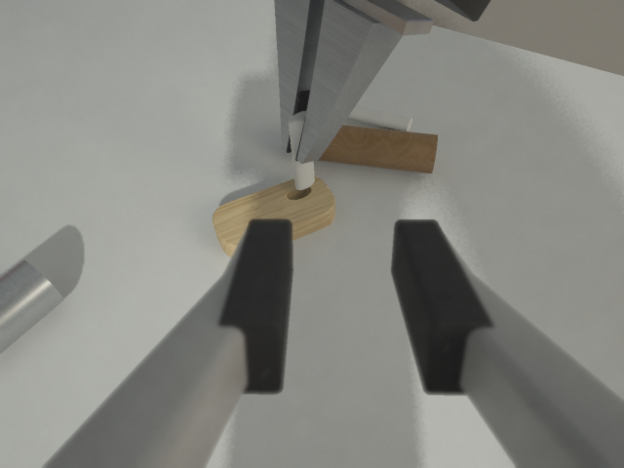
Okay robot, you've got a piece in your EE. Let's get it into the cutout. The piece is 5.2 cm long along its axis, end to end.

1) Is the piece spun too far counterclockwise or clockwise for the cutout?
Counterclockwise
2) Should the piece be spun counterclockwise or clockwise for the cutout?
Clockwise
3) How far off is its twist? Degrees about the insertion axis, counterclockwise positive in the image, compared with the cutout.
+12
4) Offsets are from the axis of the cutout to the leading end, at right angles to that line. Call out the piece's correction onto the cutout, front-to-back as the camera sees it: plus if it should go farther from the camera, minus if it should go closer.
-3 mm
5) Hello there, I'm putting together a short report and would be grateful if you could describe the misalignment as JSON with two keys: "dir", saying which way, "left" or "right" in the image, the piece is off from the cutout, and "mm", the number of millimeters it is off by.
{"dir": "right", "mm": 4}
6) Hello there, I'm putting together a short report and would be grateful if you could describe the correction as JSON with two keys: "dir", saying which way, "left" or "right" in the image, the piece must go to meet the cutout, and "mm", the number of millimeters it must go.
{"dir": "left", "mm": 4}
